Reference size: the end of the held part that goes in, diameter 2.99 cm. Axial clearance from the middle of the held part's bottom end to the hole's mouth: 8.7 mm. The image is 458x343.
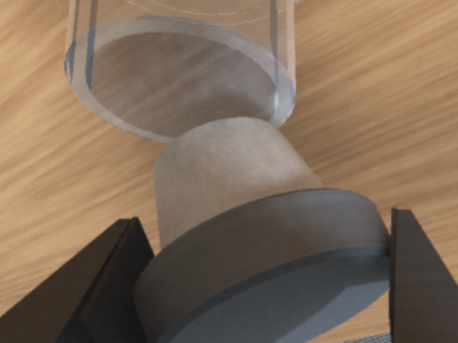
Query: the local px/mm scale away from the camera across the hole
3.5
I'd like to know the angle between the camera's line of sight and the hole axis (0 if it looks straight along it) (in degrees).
56.5 degrees
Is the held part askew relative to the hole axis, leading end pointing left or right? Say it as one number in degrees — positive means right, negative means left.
-20.1
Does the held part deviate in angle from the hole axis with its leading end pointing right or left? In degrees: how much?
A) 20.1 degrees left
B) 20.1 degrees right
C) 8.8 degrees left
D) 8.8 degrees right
A
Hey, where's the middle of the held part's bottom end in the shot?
x=221, y=161
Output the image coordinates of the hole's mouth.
x=186, y=93
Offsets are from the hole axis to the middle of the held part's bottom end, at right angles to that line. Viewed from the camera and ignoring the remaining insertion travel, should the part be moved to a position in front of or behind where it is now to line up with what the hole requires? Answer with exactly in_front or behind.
in_front
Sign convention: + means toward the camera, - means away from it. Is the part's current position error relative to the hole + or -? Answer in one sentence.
The error is -.
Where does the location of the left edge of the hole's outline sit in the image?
x=86, y=82
